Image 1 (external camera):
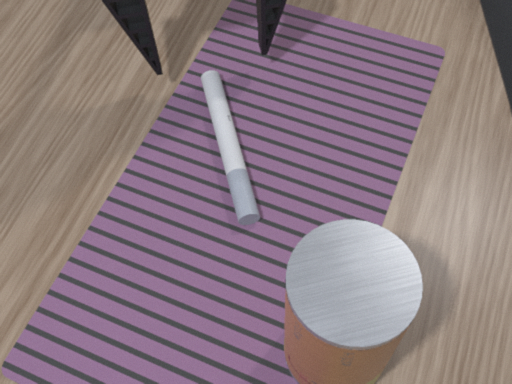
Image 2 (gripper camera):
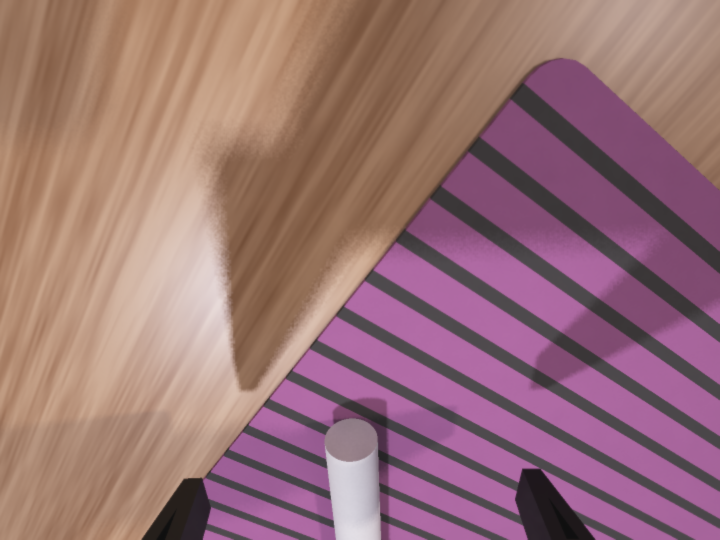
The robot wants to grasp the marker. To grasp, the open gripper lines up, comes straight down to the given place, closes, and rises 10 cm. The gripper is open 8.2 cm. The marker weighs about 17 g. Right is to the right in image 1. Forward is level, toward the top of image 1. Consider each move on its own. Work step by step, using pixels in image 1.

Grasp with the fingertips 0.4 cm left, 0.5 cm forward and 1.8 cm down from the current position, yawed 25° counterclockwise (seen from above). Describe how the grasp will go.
Open fingertips: (168, 92) and (247, 46)
Their height above the table: 0.9 cm
Way in: clear.
The fingers overlap it by 0.6 cm from their tips.
They only catch its edge, so the first finger pushes it aside.
Answer: A finger catches its edge, and pushes it aside.

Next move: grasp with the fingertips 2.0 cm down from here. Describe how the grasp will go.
Open fingertips: (165, 84) and (260, 66)
Their height above the table: 0.6 cm
Way in: clear.
The fingers overlap it by 1.0 cm from their tips.
Width at the pads: 1.5 cm
Once gripped, the pads press on it head-on.
Weight: about 17 g
Center of mass: (228, 143), 6.9 cm horizontally from the middle of where it's gripped
The pads can hold that.
Answer: It's held firmly, and lifts cleanly.

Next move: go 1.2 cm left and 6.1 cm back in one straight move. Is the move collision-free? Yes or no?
Path of the gripper's tip: (211, 59) to (192, 119)
Height above the table: 2.6 cm to 2.6 cm
Nothing is in the way.
Answer: Yes
